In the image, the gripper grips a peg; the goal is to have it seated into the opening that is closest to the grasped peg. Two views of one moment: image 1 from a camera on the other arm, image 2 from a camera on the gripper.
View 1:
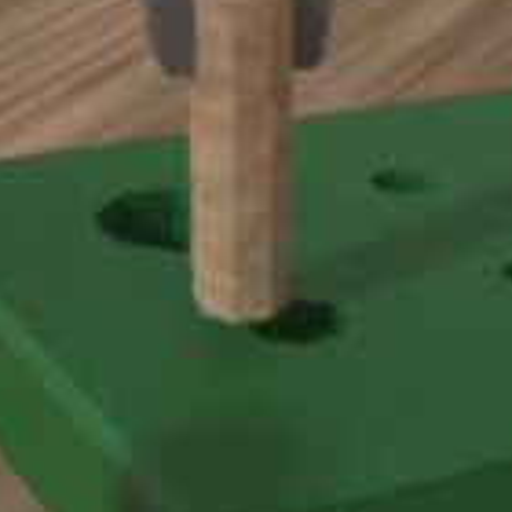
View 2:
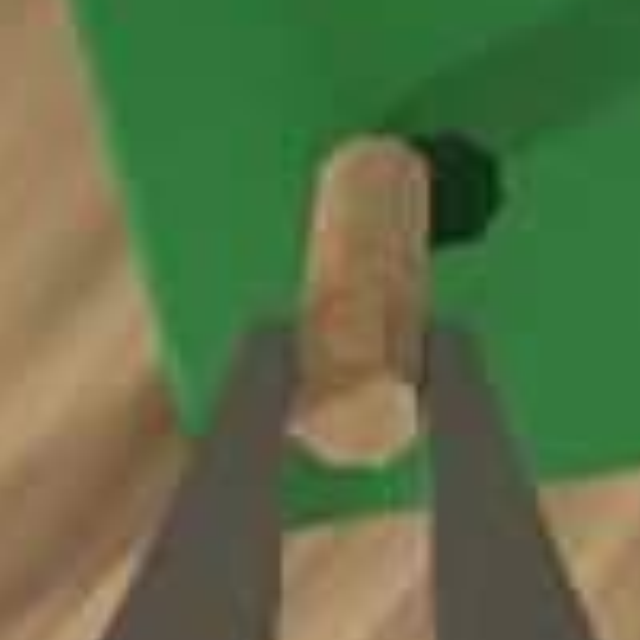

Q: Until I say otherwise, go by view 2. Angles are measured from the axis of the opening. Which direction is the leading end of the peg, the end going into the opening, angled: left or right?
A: right

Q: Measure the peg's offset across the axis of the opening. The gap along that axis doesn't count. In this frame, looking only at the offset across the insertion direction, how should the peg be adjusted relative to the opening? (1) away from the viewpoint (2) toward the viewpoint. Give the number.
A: 1

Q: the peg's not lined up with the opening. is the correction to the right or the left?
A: to the right

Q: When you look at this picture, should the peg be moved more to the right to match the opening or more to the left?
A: right

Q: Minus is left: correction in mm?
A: 6 mm

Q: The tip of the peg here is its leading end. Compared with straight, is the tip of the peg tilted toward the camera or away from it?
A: The tip is tilted 6° toward the camera.
